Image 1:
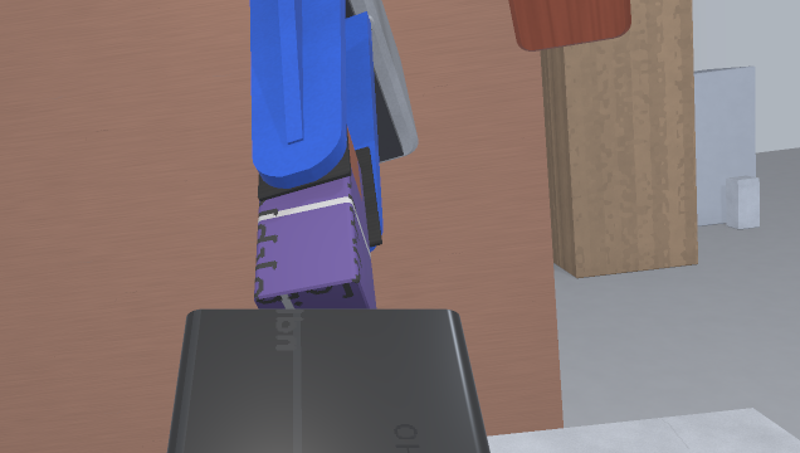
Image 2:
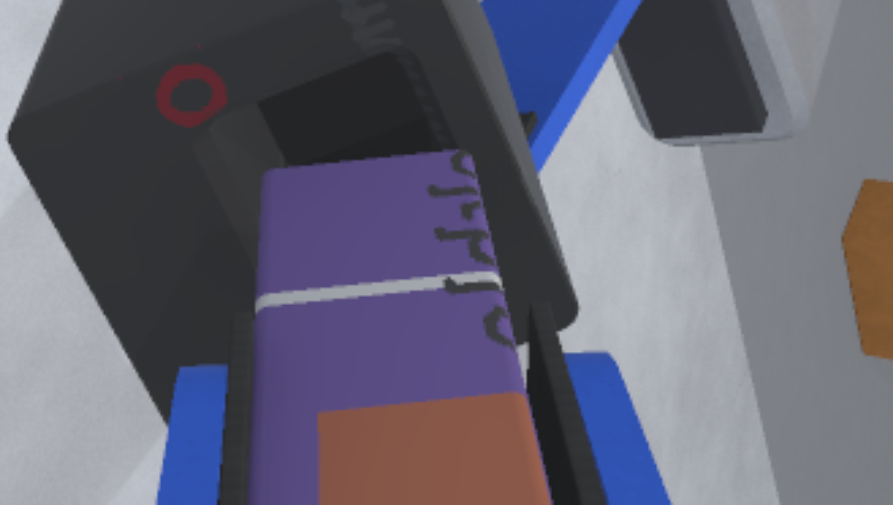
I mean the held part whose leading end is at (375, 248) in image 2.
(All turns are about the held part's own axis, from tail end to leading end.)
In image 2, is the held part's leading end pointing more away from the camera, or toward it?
away
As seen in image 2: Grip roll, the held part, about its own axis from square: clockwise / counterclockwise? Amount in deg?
counterclockwise, 5°
